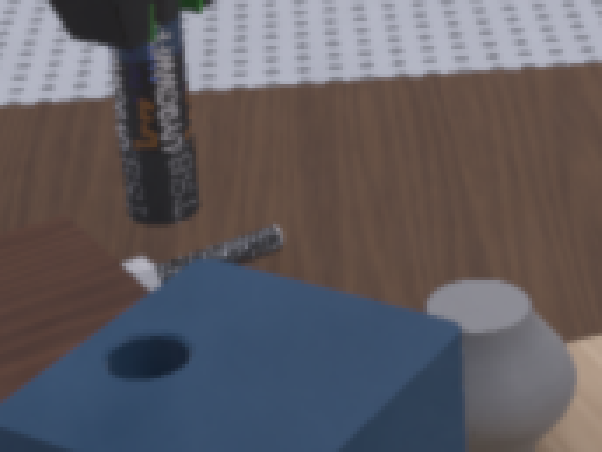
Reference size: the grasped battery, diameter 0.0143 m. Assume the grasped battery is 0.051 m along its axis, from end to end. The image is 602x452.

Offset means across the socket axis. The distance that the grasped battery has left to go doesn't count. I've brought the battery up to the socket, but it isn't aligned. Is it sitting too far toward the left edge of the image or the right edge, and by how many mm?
The right edge, 6.0 mm
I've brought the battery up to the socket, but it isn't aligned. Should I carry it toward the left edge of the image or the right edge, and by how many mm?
The left edge, 6.0 mm
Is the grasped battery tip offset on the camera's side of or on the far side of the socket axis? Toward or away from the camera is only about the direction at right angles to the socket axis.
far side
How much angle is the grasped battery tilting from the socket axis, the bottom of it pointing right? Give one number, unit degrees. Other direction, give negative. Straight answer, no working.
+1
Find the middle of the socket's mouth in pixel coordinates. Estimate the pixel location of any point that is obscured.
(147, 355)
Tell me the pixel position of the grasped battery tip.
(164, 210)
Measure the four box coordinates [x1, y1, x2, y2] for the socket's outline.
[105, 333, 190, 377]
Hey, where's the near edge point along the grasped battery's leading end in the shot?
(166, 226)
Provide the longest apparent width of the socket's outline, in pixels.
85
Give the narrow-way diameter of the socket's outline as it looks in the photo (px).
43
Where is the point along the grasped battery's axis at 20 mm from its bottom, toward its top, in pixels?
(154, 117)
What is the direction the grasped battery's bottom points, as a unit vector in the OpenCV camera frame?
[0.06, 0.95, 0.30]
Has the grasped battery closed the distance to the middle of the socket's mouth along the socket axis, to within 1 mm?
no
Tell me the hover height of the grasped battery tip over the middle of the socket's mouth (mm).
27.2
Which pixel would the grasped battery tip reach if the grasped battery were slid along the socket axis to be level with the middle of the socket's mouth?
(176, 332)
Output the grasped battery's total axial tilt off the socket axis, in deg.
1
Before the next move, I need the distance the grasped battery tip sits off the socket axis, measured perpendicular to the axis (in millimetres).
9.4
